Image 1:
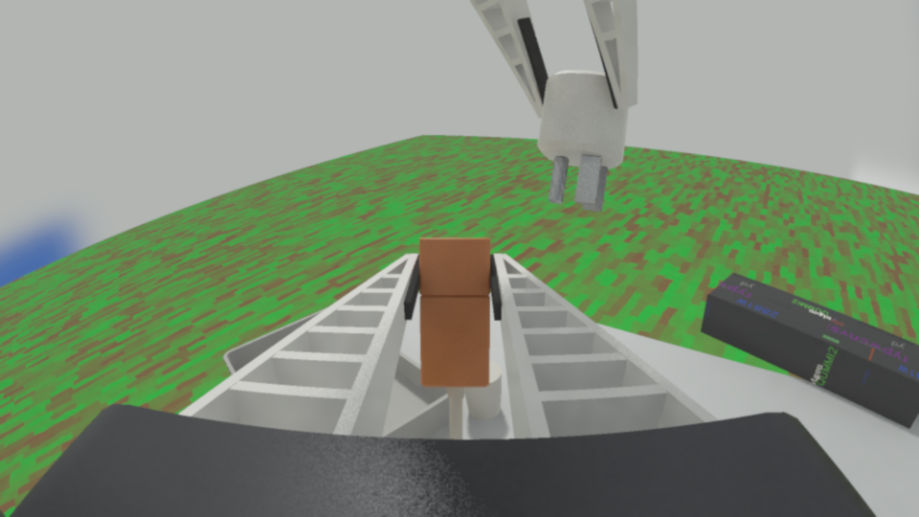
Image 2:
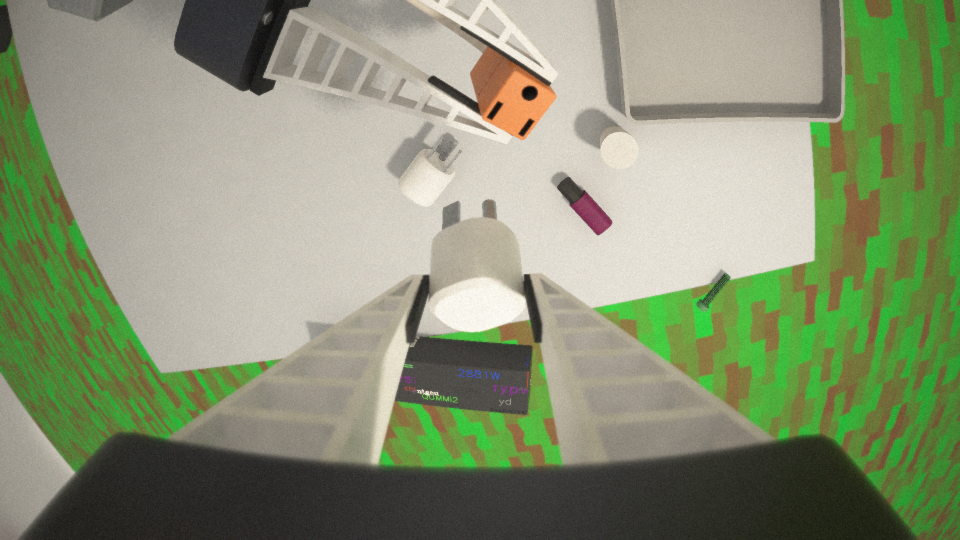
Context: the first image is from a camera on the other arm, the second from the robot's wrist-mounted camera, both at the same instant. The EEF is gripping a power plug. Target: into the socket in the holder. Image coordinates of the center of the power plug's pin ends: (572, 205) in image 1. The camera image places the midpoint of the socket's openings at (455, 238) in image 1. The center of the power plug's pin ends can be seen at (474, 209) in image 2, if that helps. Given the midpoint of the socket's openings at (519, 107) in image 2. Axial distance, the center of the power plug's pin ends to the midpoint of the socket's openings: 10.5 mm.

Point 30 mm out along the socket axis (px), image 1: (455, 139)
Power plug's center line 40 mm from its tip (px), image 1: (588, 87)
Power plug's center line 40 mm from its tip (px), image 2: (477, 307)
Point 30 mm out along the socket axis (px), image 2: (539, 151)
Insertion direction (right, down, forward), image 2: [-0.13, -0.69, 0.71]
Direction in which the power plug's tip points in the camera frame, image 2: [-0.04, -0.80, 0.61]
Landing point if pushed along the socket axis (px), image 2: (471, 192)
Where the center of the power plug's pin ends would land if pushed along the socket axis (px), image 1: (573, 238)
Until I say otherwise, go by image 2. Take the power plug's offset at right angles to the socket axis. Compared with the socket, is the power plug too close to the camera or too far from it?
Too far
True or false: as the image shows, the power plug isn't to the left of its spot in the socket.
False
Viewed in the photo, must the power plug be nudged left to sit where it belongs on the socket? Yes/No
No
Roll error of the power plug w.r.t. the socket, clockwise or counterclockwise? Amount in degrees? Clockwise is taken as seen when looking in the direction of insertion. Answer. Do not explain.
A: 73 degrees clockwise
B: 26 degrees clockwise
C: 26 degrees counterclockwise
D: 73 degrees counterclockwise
B
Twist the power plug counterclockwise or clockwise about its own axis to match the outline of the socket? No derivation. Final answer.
Counterclockwise
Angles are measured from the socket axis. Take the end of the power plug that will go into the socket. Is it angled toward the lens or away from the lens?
Toward the lens
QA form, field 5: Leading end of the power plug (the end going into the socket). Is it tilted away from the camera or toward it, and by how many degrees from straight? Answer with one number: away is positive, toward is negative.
-7°
